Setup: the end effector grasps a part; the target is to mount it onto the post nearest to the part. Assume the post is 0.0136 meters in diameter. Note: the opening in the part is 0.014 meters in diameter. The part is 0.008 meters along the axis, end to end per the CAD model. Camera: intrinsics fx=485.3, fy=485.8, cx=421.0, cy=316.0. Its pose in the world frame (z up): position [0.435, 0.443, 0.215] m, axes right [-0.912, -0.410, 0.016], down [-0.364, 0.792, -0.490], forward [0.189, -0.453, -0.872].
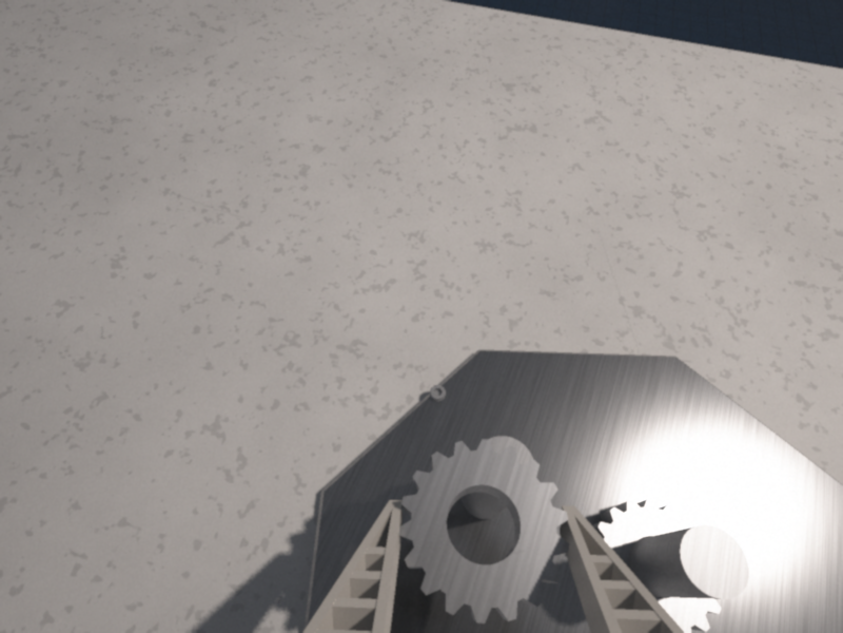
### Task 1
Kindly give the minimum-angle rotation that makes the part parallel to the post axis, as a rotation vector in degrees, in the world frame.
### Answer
[1, -2, 0]
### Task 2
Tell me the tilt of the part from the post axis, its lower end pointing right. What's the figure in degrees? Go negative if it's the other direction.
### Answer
3
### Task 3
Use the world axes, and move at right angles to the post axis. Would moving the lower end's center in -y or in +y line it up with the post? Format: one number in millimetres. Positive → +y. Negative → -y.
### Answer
-14.2
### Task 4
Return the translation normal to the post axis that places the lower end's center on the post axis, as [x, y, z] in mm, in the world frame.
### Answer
[-0.6, -14.2, 0.0]
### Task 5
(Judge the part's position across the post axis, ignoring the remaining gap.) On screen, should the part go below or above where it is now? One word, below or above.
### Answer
above
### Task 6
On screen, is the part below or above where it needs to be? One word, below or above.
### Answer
below
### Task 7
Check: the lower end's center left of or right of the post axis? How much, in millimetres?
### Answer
left, 6.3 mm
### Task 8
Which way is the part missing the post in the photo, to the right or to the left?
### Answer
It's missing it to the left.
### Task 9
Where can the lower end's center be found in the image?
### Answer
[480, 528]
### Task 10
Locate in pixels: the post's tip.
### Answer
[504, 466]
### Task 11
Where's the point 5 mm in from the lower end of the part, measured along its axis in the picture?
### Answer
[482, 525]
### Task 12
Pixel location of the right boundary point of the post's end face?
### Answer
[535, 466]
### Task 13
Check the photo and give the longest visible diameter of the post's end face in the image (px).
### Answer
65 px
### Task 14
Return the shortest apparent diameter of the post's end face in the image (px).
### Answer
59 px
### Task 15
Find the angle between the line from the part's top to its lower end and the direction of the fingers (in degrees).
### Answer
45°
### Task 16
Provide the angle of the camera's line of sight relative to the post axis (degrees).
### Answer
16°
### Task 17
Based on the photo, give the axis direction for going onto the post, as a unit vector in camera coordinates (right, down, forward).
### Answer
[-0.02, 0.49, 0.87]
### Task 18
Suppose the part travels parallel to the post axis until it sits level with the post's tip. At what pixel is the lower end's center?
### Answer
[479, 529]
